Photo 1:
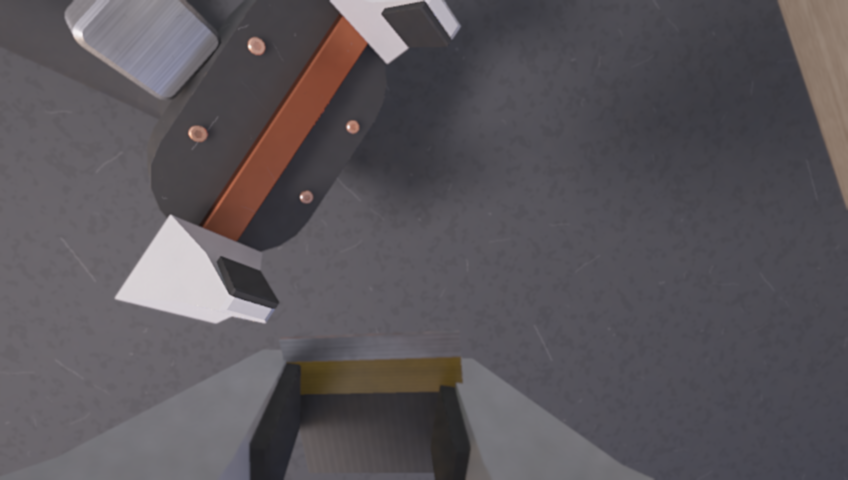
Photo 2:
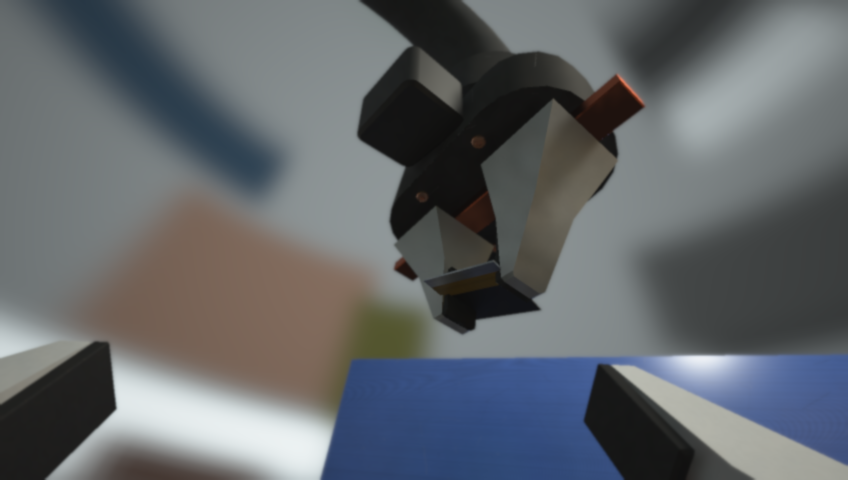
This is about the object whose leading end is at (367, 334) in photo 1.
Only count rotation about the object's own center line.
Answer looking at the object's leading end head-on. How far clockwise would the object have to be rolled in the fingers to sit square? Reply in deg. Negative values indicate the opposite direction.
-10

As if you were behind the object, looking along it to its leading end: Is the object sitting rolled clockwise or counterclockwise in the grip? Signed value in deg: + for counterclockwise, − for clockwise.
10

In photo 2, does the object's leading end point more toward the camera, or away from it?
Toward

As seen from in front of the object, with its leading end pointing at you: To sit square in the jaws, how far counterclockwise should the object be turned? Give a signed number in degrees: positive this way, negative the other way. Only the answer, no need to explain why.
10

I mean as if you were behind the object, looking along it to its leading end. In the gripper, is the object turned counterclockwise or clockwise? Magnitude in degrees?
Counterclockwise, 10 degrees
